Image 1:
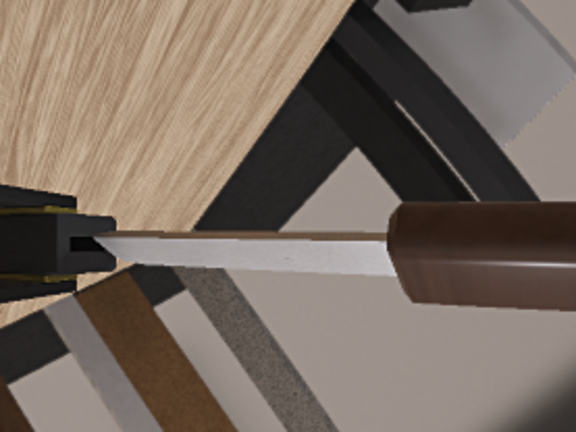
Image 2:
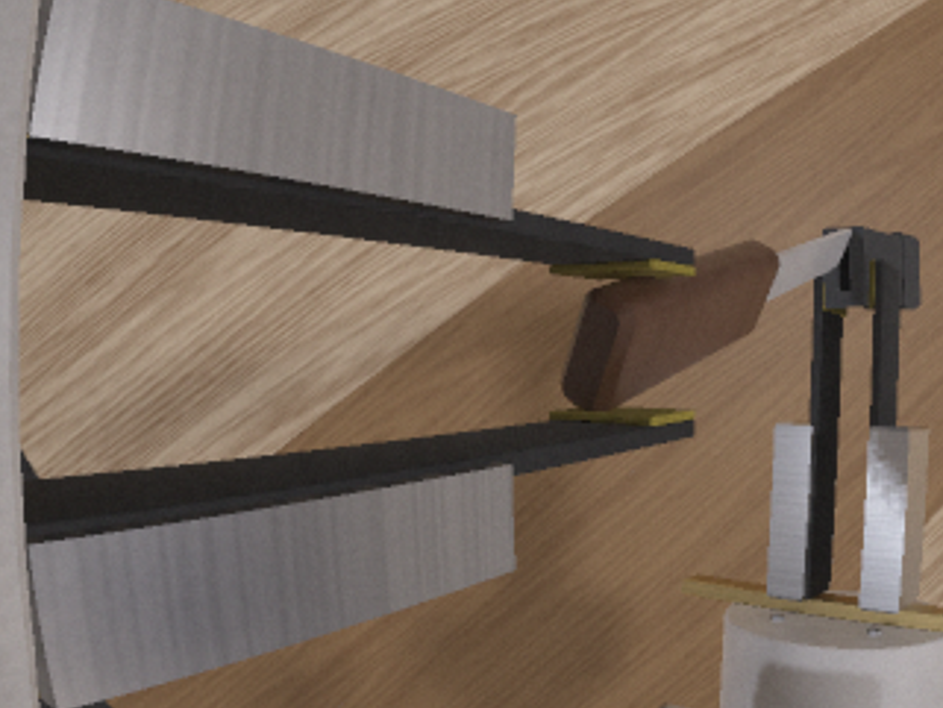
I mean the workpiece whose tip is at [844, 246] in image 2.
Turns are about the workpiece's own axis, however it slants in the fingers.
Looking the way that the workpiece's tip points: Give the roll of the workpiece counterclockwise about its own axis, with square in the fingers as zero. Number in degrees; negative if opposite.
-29.2
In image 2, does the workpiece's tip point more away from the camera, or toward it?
Away
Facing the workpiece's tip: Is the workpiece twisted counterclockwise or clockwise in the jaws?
Counterclockwise
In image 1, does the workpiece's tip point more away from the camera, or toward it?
Away
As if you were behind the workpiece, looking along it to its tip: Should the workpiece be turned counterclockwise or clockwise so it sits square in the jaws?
Counterclockwise
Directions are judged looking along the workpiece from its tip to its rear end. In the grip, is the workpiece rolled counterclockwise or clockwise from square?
Counterclockwise
